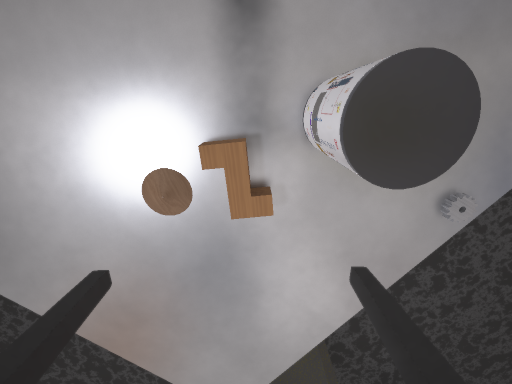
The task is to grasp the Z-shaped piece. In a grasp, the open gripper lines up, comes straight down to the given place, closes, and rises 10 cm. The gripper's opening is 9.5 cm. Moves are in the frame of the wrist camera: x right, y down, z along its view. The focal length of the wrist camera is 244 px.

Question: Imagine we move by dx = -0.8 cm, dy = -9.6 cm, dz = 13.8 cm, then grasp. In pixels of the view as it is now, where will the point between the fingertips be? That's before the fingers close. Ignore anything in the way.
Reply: (237, 126)

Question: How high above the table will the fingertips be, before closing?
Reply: 0.3 cm

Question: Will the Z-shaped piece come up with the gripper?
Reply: No.

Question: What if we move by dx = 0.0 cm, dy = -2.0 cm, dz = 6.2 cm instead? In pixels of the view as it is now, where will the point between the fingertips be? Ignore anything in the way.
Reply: (240, 212)
